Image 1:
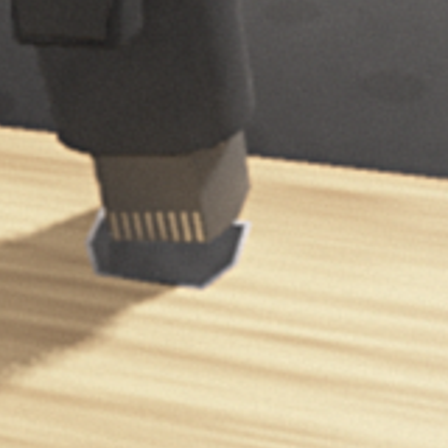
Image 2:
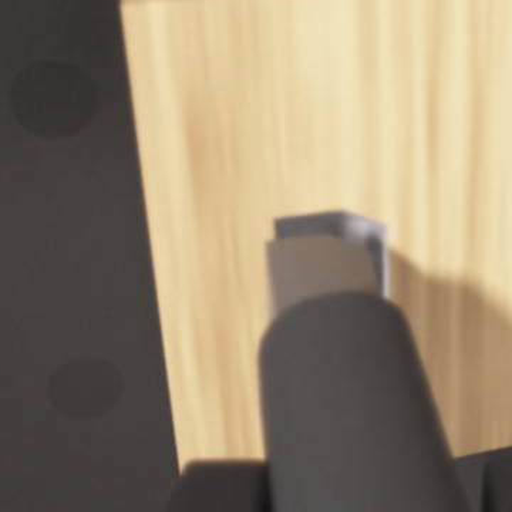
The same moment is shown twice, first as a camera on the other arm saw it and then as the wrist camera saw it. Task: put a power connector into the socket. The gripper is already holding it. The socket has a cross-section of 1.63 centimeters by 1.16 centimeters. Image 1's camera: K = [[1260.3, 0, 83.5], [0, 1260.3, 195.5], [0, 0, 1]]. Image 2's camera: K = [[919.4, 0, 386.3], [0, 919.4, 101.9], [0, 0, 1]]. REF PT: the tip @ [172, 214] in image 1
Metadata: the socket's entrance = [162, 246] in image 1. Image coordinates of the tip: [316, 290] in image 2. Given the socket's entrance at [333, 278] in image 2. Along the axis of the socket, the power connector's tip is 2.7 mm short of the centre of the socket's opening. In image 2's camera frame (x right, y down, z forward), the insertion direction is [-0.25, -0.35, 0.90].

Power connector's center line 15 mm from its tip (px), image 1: [149, 96]
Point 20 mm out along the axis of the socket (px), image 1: [157, 93]
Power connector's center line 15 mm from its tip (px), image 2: [339, 396]
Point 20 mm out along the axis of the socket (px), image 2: [377, 392]
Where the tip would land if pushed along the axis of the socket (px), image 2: [312, 277]
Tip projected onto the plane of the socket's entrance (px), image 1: [173, 234]
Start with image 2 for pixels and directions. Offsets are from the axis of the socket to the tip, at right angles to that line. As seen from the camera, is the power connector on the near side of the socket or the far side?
near
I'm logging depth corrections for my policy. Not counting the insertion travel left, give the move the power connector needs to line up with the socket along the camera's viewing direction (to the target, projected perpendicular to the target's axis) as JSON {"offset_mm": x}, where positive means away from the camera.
{"offset_mm": 1.2}
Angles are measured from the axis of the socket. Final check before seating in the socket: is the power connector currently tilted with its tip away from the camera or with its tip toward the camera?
It is tilted with its tip 8° toward the camera.
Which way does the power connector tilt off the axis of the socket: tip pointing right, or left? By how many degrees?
5° right
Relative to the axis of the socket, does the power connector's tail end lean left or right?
Left
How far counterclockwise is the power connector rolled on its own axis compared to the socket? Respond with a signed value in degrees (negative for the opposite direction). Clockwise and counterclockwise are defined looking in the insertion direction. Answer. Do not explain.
-1
